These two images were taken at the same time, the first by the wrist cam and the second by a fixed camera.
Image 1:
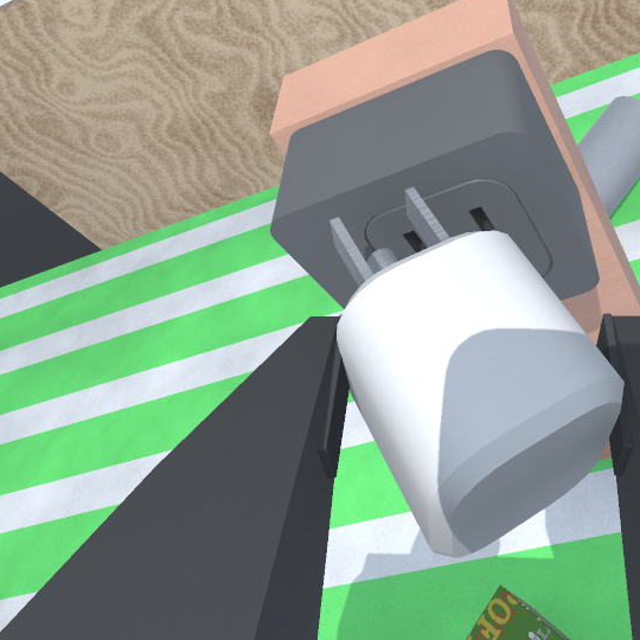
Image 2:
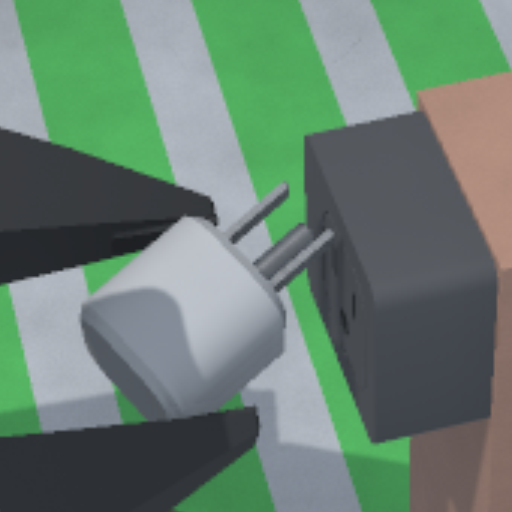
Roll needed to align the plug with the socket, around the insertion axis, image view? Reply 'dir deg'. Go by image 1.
ccw 24.2

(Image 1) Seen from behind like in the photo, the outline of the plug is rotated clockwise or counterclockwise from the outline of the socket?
clockwise

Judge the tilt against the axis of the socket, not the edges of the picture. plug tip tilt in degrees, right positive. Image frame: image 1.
-27.8

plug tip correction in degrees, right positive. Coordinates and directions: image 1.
27.8

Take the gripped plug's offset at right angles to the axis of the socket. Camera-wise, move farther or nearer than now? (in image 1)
Farther

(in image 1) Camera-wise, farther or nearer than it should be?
Nearer

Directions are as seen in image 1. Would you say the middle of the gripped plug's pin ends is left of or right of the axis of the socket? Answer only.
Left

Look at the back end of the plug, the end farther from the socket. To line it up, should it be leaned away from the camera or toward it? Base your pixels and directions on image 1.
Toward it

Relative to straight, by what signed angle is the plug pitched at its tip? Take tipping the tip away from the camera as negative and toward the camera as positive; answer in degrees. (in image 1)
+4.0°
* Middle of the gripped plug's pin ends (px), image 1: (375, 234)
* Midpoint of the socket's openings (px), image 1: (462, 250)
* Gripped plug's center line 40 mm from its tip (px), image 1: (506, 439)
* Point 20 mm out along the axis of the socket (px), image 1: (467, 344)
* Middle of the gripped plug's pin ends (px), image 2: (309, 220)
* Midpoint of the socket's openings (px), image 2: (344, 301)
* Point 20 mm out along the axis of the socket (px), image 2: (244, 323)
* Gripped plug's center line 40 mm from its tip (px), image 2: (152, 356)
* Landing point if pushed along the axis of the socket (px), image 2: (330, 216)
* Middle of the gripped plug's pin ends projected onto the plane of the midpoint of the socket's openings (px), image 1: (376, 217)

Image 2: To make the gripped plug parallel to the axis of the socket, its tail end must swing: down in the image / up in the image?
Up

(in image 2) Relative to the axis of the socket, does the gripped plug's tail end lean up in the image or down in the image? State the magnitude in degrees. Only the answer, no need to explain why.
Down, 27.8°
